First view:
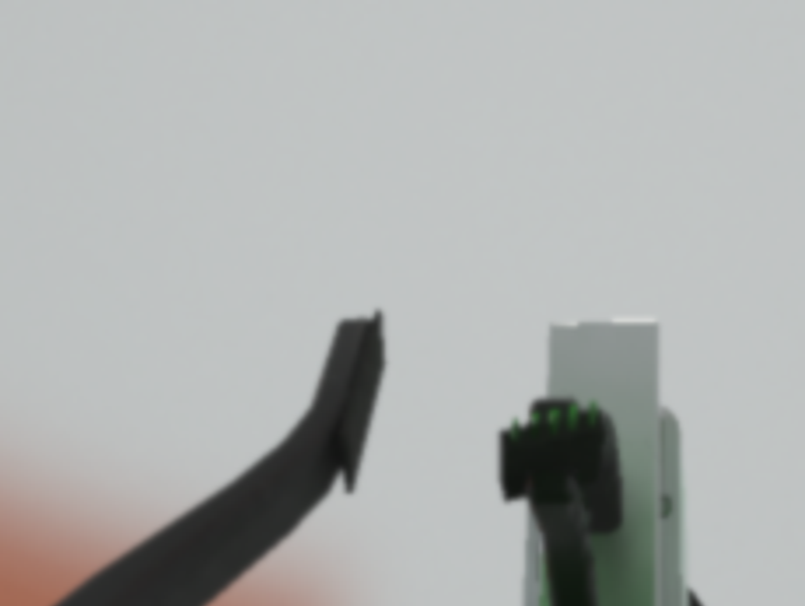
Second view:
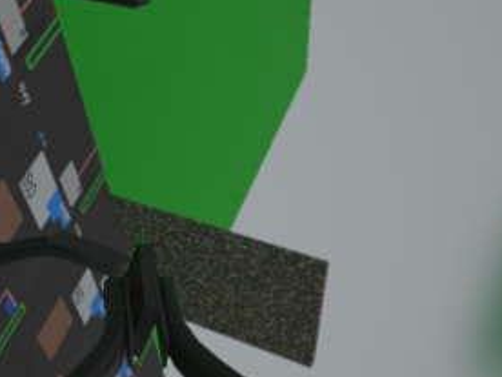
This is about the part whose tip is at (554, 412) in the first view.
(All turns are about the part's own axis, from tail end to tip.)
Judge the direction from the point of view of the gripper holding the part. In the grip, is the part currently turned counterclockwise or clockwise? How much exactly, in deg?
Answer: 16° clockwise
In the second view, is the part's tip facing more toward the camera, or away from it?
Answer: Away
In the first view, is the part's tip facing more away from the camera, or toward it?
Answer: Toward
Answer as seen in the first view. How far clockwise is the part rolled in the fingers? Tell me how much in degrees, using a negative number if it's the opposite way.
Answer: -16
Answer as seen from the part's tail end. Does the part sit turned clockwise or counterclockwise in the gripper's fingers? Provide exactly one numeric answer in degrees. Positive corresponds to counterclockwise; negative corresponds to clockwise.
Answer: -16
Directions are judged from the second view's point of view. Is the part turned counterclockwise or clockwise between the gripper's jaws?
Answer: Clockwise
